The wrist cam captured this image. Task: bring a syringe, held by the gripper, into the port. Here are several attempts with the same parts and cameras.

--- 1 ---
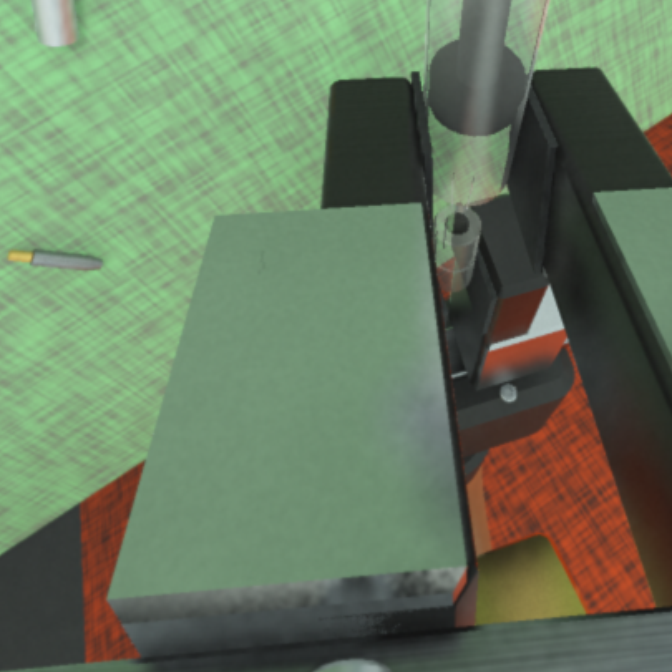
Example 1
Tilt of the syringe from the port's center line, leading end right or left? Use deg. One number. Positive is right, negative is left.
0
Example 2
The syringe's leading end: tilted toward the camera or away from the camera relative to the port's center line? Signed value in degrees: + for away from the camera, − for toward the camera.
0
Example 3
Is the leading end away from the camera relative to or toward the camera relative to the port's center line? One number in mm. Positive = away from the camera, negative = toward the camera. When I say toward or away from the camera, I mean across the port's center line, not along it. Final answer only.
0.0
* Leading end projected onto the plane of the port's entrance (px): (457, 223)

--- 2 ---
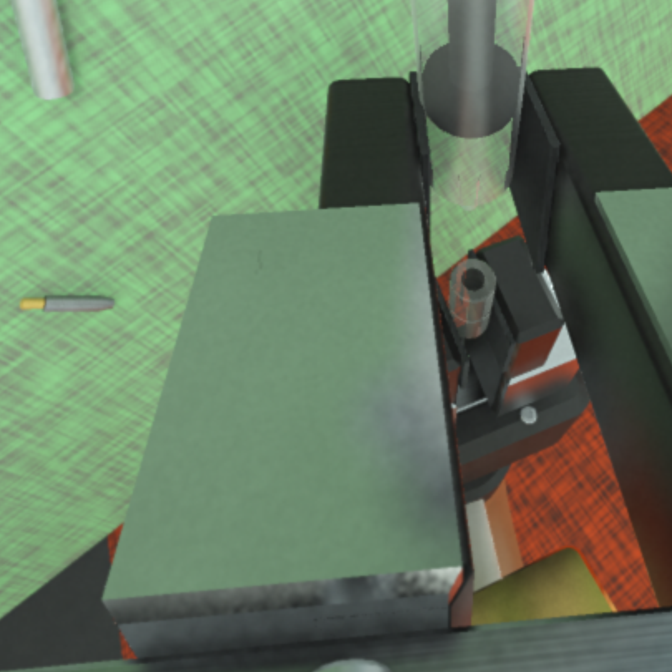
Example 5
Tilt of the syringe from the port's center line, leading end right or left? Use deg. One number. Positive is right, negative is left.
+2
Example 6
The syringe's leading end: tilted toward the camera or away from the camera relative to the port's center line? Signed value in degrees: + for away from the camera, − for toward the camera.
0
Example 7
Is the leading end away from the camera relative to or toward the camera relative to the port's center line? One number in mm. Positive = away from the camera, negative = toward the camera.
+6.7
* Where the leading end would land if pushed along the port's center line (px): (464, 247)

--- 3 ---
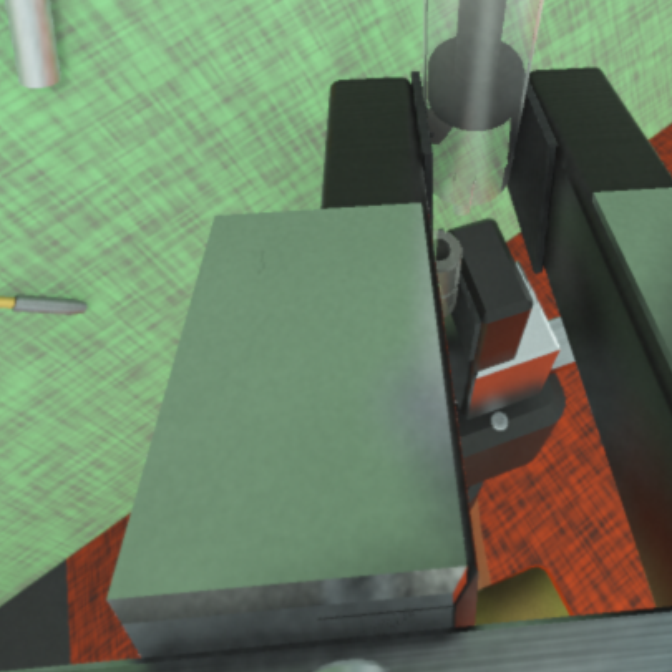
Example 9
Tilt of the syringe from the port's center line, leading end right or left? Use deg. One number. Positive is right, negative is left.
0
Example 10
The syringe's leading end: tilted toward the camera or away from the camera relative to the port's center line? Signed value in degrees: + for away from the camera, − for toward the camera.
0
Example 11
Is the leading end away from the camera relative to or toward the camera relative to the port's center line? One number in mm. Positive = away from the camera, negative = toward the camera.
+2.4
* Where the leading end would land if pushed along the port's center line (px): (457, 240)

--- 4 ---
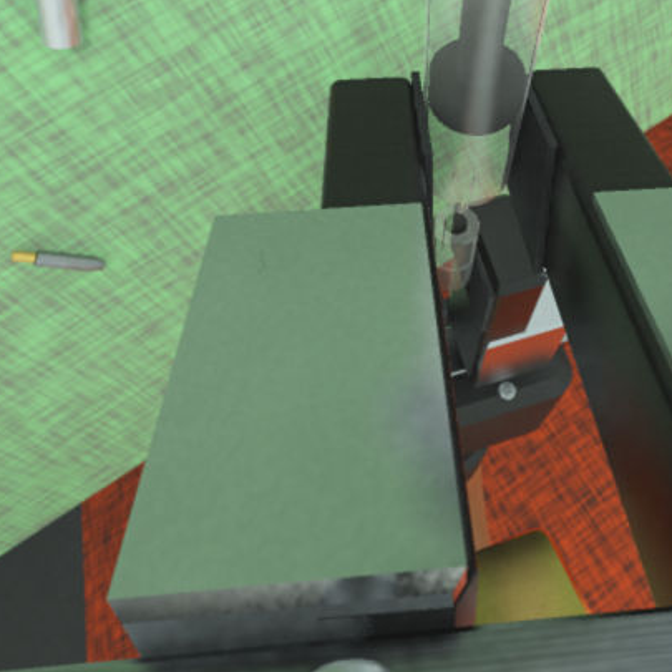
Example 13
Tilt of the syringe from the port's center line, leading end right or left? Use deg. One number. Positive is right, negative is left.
0
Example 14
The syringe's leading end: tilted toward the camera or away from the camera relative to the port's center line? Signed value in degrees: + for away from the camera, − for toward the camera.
0
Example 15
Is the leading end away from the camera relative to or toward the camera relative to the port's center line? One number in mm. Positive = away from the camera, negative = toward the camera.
-1.7
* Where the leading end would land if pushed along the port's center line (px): (456, 231)
